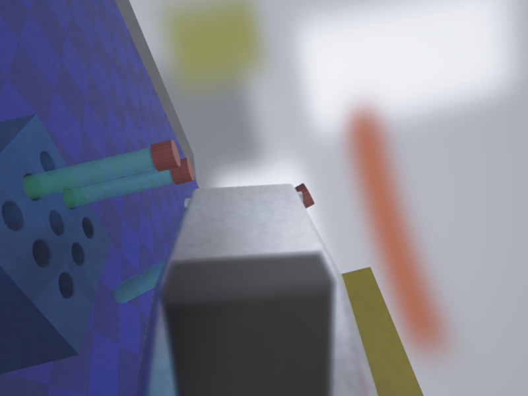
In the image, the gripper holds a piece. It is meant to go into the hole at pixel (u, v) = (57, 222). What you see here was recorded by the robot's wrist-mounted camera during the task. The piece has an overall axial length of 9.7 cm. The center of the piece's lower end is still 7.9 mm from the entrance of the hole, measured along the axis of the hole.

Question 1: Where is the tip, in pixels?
(113, 297)
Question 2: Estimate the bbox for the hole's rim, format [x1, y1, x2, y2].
[49, 210, 65, 235]
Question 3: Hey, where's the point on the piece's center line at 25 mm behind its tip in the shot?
(163, 270)
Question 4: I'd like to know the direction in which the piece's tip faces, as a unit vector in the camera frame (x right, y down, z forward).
[-0.88, 0.47, 0.02]
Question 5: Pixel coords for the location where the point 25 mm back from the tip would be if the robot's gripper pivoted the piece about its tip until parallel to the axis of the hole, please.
(169, 283)
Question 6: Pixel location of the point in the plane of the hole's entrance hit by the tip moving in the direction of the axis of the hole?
(95, 302)
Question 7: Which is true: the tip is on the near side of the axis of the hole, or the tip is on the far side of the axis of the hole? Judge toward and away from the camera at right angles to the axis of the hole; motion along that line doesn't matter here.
far side
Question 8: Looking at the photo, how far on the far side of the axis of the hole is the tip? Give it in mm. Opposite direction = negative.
16.7
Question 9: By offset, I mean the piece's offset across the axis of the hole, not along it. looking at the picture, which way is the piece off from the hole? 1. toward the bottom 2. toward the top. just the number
1
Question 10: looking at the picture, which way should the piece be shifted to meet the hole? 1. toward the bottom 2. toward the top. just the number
2
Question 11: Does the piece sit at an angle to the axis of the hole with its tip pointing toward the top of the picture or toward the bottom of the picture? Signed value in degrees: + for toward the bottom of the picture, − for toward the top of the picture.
14
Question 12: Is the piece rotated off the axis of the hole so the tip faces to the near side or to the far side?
far side
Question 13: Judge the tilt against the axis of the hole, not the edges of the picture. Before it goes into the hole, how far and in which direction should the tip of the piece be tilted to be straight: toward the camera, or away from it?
4° toward the camera
